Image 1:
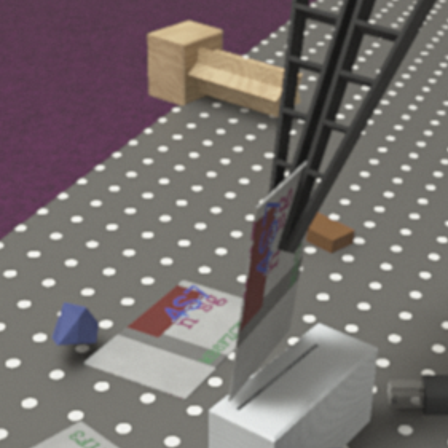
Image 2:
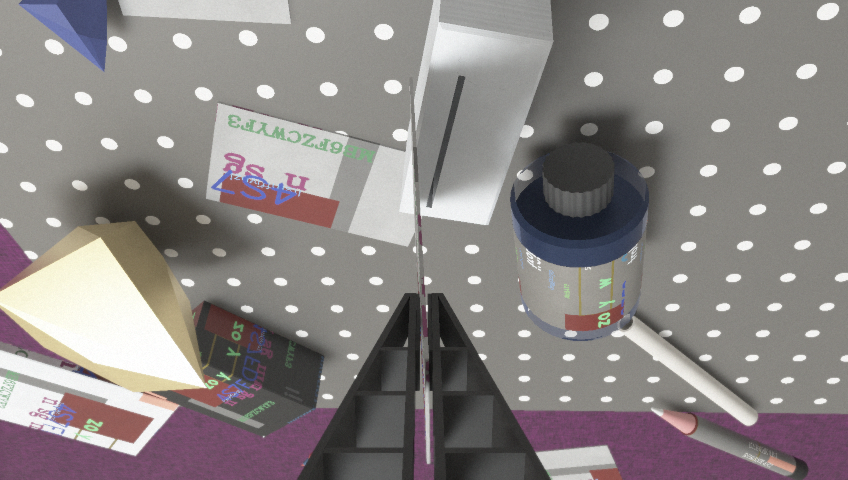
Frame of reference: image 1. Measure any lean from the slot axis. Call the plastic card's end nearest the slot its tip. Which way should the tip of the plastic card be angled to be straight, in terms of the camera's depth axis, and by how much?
Toward the camera, 3°
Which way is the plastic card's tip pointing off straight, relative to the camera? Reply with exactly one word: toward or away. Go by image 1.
away
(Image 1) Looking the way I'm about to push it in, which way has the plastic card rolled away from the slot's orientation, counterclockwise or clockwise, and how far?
Counterclockwise, 10°.
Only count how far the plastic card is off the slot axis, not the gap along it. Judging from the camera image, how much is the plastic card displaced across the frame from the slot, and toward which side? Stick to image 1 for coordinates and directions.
8 mm toward the left
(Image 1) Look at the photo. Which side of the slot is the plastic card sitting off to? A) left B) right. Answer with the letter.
A
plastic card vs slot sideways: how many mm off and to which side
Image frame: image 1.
8 mm, left
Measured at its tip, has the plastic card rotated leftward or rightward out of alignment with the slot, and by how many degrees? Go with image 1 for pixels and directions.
Leftward, 5°
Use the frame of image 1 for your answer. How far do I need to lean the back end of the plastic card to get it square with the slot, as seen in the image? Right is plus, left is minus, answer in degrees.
-5°
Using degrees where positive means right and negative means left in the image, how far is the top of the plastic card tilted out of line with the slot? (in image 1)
5°
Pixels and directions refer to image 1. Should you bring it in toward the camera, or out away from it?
In toward the camera
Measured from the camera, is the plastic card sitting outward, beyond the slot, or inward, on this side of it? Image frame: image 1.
Outward
